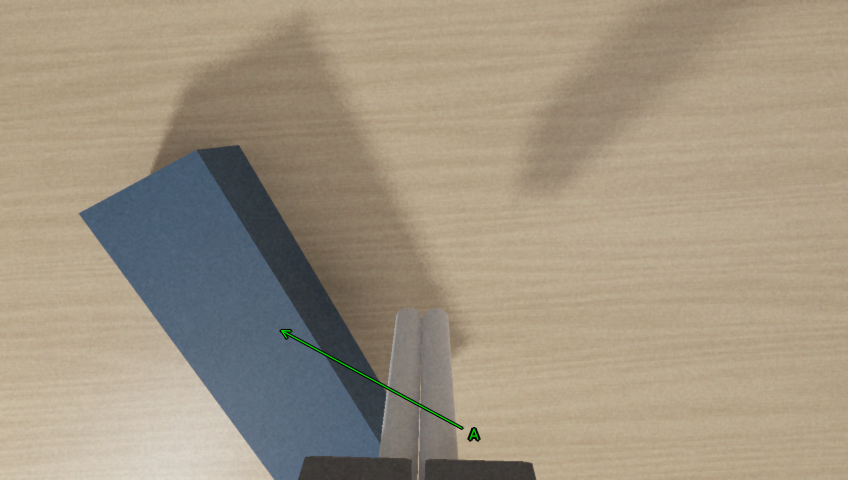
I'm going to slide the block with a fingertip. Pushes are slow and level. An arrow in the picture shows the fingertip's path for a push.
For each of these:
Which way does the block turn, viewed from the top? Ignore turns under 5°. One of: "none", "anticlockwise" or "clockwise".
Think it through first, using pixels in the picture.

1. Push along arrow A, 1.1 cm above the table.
Center of mass: [265, 328]
Path: [461, 428] to [281, 330]
Looking along the push, its line passes 0.1 cm right of the center of mass.
The fingertip meets that side 58° from head-on, so it slides along it, and the force ends up left of the center of mass.
That turns it clockwise.
Answer: clockwise
